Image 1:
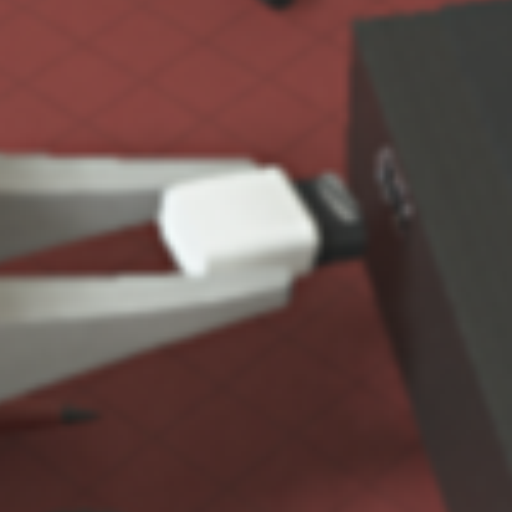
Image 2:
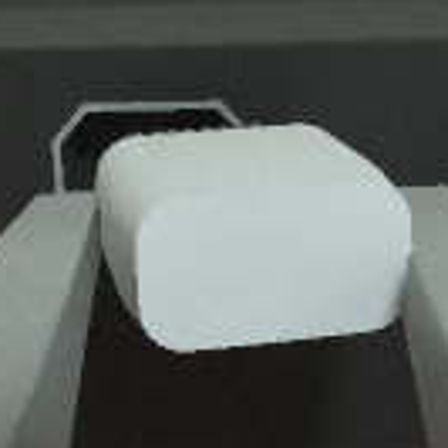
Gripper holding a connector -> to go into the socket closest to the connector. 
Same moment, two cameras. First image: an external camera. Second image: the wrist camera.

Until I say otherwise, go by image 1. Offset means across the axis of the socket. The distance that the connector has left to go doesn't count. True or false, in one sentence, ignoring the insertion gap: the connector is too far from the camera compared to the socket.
False, it is not too far from the camera.

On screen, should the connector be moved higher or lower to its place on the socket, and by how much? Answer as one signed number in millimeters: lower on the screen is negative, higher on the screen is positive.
+2 mm

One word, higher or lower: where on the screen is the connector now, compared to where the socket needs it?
lower

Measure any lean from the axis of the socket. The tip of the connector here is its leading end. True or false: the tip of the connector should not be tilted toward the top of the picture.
True

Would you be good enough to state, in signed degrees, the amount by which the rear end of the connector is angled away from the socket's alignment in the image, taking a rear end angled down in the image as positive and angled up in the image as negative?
+2°

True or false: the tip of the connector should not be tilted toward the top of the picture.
True

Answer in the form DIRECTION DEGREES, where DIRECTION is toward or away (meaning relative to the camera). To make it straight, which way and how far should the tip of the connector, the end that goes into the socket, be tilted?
toward 14

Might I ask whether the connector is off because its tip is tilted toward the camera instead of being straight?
No
